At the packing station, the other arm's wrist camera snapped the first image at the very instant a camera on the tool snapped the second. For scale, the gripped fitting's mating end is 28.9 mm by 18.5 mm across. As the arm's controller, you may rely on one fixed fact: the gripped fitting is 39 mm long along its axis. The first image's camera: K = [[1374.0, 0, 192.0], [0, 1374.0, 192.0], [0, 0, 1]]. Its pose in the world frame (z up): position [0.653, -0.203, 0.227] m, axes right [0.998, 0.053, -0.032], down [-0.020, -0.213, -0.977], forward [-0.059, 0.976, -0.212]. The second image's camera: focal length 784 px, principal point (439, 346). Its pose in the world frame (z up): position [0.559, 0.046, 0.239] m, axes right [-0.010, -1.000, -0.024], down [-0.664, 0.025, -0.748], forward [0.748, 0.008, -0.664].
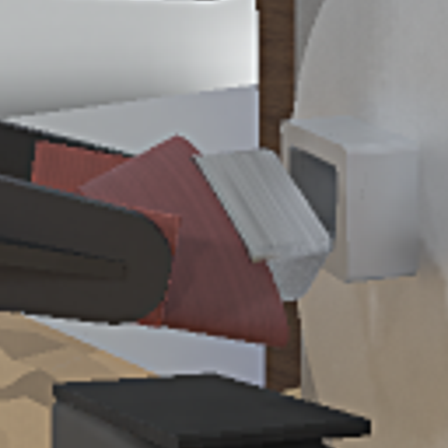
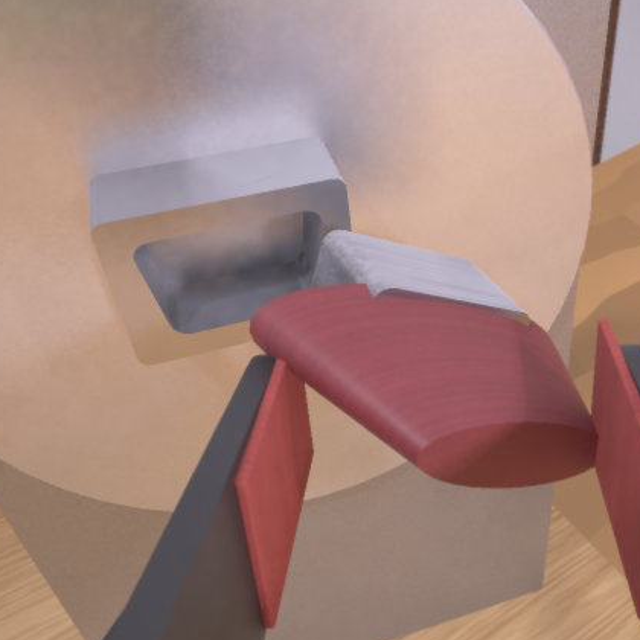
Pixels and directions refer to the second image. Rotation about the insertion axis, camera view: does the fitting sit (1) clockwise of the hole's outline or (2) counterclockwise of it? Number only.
1

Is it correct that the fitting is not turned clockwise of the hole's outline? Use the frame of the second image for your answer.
No
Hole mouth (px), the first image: (312, 198)
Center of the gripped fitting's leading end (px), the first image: (289, 226)
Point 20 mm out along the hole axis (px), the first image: (221, 206)
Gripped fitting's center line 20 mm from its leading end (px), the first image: (196, 239)
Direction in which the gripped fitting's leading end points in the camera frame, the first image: [0.90, -0.11, 0.42]
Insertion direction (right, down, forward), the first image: [0.96, -0.09, 0.26]
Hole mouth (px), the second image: (239, 275)
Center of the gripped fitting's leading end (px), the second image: (381, 293)
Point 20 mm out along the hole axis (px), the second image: (260, 353)
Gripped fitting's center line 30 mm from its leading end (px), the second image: (483, 411)
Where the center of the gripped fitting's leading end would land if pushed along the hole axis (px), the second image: (360, 250)
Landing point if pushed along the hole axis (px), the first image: (349, 220)

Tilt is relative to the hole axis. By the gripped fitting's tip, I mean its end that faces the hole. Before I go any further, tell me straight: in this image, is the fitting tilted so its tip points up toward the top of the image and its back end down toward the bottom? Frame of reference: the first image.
Yes

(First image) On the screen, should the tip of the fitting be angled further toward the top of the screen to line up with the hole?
No

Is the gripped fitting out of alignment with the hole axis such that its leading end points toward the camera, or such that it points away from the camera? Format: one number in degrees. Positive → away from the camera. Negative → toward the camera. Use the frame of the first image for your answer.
+10

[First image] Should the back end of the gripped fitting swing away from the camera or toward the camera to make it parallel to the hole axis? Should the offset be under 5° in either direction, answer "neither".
Away
